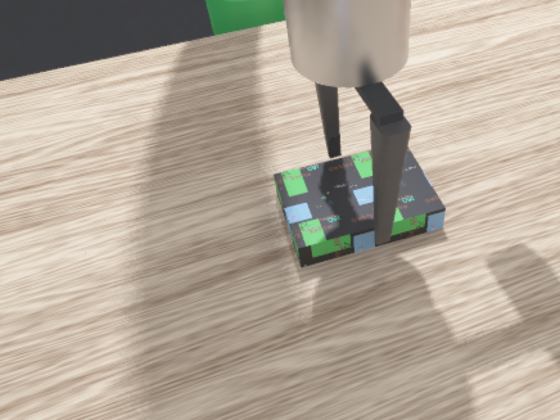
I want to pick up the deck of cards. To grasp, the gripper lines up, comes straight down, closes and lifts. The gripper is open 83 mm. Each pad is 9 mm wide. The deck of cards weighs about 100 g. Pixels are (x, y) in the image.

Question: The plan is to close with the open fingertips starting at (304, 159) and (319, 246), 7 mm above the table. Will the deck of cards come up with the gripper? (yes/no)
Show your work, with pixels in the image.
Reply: Way in: a finger hits the deck of cards at (324, 232).
Answer: no
